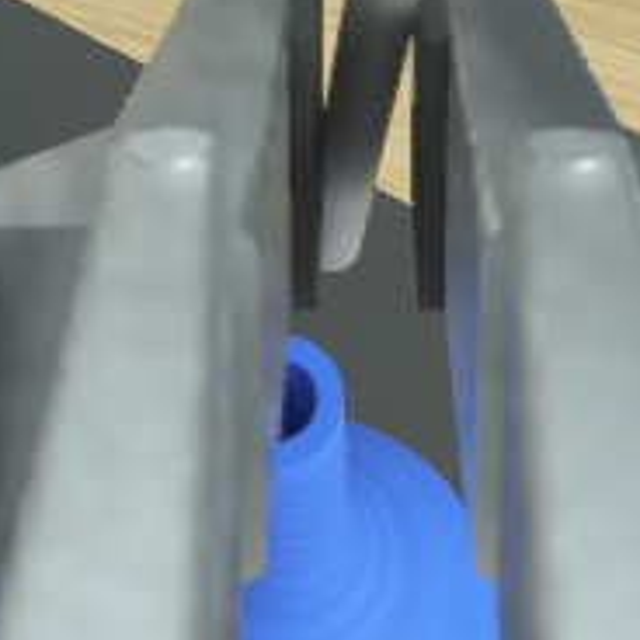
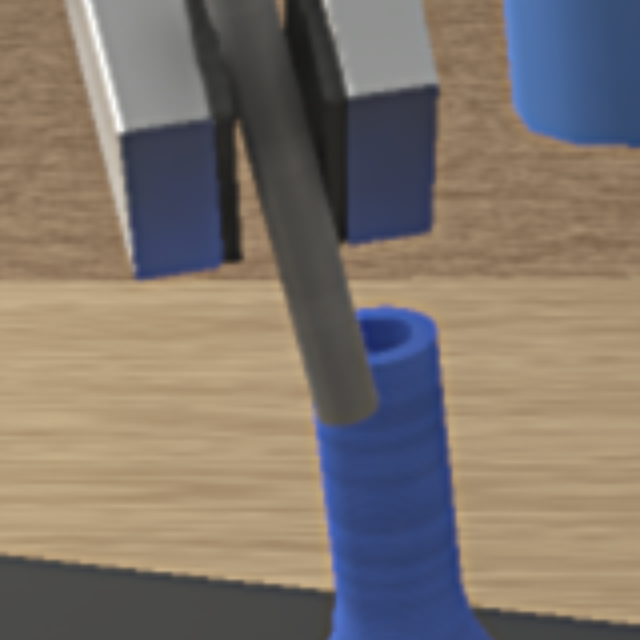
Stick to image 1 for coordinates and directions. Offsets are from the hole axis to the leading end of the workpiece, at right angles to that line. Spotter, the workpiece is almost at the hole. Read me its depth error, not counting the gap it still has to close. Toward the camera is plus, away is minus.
-16.1 mm
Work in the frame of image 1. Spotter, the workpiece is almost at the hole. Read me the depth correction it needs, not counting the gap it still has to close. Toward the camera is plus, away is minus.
+16.1 mm
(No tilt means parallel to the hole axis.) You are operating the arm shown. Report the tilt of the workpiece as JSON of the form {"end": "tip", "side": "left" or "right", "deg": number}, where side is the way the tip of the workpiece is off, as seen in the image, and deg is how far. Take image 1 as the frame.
{"end": "tip", "side": "left", "deg": 7}
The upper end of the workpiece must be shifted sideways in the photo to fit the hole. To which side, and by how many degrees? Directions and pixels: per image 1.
Left, 7°
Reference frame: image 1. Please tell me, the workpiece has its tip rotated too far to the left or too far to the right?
Too far to the left.
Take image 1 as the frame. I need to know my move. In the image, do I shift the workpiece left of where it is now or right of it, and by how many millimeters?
Left of it, 6.8 mm
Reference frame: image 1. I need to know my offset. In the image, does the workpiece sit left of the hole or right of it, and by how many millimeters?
Right of it, 6.8 mm
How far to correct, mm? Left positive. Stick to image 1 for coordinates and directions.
6.8 mm
